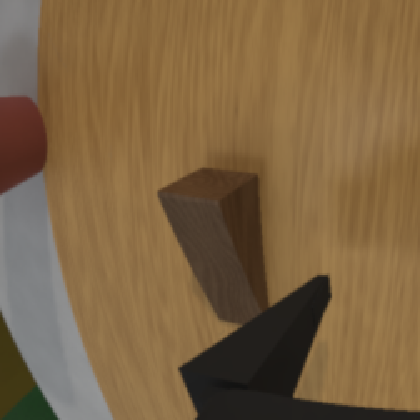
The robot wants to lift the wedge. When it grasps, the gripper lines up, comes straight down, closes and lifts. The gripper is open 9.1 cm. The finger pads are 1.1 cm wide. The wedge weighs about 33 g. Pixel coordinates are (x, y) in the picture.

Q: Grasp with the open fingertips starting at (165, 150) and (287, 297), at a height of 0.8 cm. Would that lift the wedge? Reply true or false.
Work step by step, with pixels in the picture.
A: Way in: clear.
The fingers overlap it by 2.8 cm from their tips.
Width at the pads: 5.7 cm
Once gripped, the pads press on it about 5° from head-on.
Weight: about 33 g
Center of mass: (222, 241), 0.9 cm horizontally from the middle of where it's gripped
The pads can hold that.
Answer: true
